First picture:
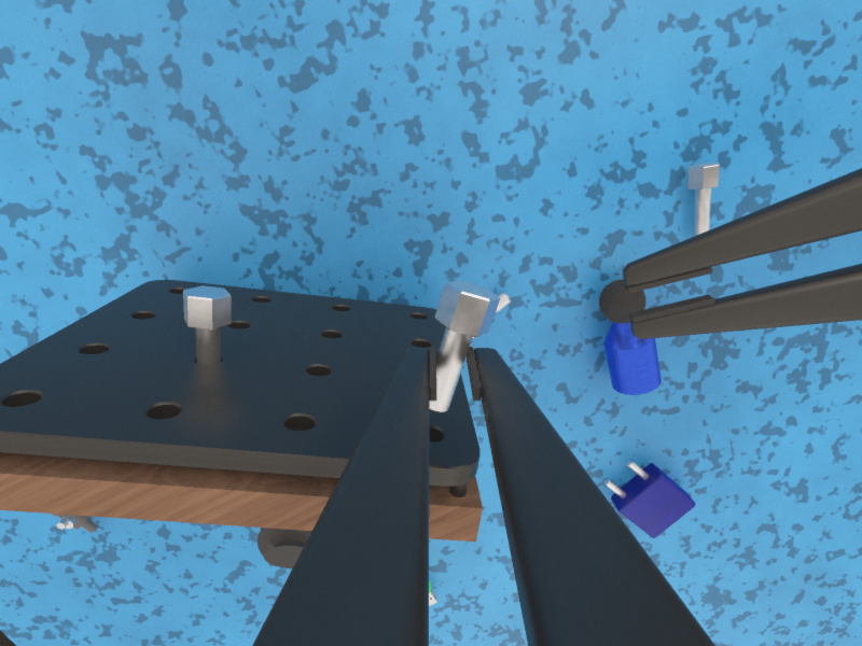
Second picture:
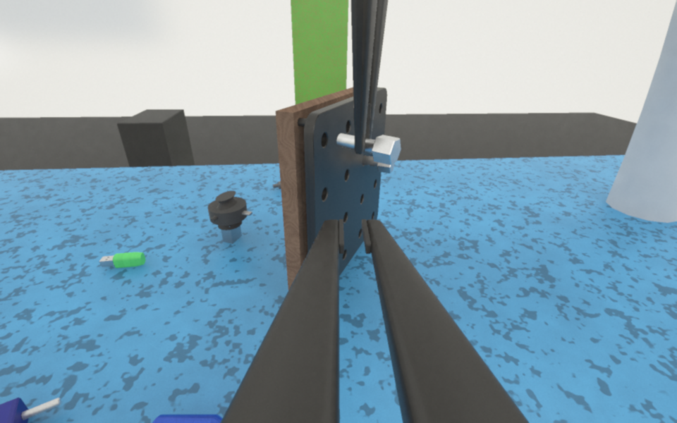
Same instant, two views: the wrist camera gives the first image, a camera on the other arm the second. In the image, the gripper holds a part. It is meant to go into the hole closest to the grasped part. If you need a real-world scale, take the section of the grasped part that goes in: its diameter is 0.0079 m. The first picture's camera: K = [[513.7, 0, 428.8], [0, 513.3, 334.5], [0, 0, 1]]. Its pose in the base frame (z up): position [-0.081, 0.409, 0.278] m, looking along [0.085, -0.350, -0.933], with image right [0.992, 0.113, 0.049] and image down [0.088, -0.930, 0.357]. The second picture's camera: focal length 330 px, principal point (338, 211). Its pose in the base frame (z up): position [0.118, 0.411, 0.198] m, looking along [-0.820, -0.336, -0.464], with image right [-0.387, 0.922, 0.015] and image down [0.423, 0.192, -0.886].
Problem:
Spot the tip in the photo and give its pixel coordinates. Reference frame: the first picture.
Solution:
(434, 407)
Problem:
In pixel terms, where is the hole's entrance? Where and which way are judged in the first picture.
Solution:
(429, 432)
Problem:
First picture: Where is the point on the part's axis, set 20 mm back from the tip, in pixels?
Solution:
(454, 346)
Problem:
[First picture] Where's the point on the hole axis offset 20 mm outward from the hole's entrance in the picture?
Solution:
(438, 373)
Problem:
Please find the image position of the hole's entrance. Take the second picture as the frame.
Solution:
(324, 140)
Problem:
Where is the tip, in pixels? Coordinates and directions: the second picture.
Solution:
(339, 139)
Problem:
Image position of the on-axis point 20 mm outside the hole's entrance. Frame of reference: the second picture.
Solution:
(354, 144)
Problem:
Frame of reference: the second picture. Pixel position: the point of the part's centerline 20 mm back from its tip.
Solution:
(368, 145)
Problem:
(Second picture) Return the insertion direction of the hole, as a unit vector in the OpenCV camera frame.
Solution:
[-0.92, -0.20, 0.35]
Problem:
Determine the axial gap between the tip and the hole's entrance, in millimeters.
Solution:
10
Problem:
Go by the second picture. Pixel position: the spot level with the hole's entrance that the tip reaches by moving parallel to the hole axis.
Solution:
(324, 137)
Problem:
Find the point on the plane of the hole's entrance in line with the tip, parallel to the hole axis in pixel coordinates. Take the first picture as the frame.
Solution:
(430, 435)
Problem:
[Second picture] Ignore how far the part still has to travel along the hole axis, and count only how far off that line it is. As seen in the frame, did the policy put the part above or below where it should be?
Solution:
Above
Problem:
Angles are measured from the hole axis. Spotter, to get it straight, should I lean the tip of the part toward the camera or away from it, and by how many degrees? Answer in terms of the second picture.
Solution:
Toward the camera, 8°
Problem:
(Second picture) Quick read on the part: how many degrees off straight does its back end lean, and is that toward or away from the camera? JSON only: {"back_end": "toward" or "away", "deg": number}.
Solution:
{"back_end": "toward", "deg": 8}
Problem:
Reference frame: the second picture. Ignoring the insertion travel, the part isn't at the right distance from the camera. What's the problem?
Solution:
It's too close to the camera.
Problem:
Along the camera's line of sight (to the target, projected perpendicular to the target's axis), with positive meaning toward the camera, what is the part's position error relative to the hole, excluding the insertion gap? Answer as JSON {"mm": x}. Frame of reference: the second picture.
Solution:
{"mm": 1}
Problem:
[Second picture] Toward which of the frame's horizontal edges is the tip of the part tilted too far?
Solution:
Toward the top edge
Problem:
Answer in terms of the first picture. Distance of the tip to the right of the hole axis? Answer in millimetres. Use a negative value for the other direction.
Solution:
0
